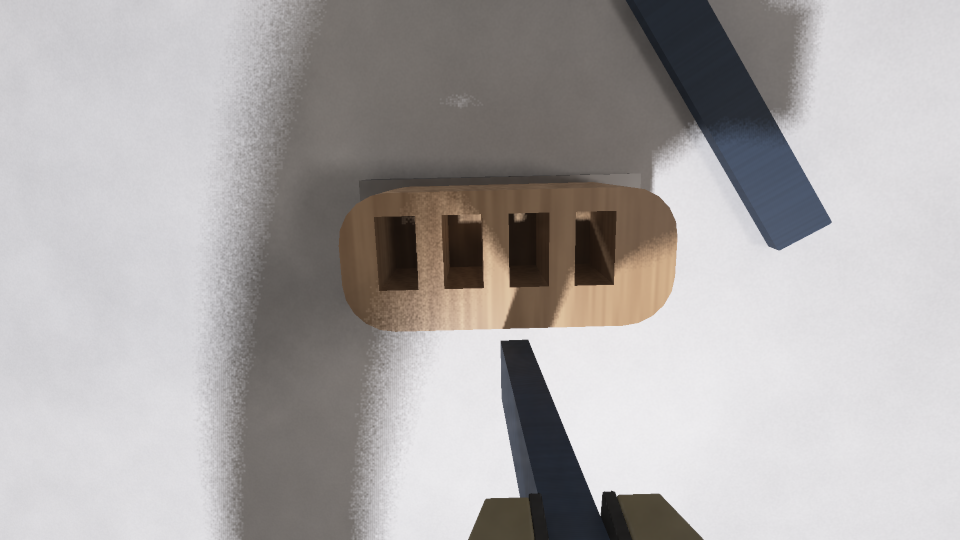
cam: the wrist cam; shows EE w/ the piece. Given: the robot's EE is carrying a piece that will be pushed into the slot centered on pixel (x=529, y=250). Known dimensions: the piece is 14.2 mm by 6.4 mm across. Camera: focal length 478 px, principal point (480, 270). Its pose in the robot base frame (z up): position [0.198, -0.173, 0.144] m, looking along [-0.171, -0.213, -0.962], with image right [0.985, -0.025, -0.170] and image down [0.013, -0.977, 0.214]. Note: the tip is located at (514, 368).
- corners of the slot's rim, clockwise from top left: (508, 213), (549, 212), (548, 286), (509, 287)
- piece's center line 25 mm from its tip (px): (530, 424)
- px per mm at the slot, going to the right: 4.5
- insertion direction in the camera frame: [-0.01, -0.21, 0.98]
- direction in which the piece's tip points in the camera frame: [-0.04, -0.21, 0.98]
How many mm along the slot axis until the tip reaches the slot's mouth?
Can't tell exactly when looking along the axis: probably 0 to 9 mm. A side view would help.
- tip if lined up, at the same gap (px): (529, 251)
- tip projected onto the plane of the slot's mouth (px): (513, 365)
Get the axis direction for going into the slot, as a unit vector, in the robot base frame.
[-0.18, 0.00, -0.98]
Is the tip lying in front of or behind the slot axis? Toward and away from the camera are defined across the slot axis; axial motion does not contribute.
behind
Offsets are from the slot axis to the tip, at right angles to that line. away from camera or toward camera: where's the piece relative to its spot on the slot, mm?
away from camera, 25.3 mm
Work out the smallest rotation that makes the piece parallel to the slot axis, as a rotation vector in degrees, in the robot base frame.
[0, -2, 0]
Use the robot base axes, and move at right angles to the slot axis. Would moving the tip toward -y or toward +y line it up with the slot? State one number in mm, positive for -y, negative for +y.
-27.5
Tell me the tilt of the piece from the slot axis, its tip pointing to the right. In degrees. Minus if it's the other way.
-2
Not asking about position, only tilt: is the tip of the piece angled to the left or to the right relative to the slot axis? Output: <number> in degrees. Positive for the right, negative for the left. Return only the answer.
-2
